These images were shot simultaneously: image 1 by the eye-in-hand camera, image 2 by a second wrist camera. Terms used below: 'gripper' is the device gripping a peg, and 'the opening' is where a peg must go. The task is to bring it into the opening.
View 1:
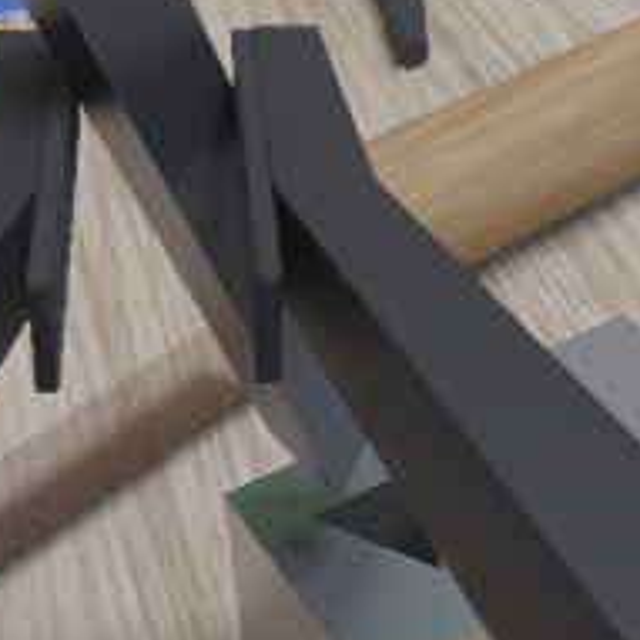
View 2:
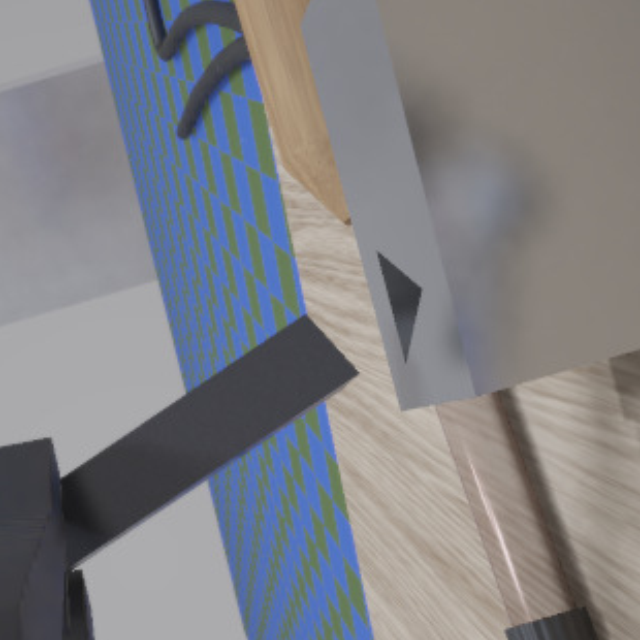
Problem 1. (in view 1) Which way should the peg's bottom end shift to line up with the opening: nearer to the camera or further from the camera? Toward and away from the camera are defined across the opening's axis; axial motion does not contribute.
nearer

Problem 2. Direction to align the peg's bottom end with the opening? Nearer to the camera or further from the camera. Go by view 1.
nearer

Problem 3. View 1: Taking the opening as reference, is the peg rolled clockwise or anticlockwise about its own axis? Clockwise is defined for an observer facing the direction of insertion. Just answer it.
clockwise

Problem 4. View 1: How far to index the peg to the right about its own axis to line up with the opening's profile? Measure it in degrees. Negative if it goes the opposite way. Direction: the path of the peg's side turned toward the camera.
24

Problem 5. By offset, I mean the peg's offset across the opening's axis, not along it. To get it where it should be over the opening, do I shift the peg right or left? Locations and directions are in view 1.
right

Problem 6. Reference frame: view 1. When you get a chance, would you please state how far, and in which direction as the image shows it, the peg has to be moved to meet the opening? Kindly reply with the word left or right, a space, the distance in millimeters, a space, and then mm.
right 6.2 mm

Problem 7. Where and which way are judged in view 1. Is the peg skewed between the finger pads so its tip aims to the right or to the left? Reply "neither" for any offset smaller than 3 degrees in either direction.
right

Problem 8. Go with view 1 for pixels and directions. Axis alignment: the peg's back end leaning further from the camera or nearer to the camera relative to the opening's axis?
nearer

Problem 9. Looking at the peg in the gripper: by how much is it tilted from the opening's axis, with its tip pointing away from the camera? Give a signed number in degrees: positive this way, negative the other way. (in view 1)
8

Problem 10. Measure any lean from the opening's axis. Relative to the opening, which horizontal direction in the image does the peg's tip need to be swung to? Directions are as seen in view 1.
Left
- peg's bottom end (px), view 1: [331, 443]
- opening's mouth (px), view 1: [393, 513]
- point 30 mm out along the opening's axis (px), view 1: [384, 296]
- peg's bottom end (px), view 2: [336, 358]
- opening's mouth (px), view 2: [400, 301]
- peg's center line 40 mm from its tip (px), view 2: [95, 520]
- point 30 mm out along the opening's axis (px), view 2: [182, 365]
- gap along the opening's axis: 9.0 mm
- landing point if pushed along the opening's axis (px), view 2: [399, 340]
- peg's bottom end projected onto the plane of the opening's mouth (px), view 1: [335, 504]
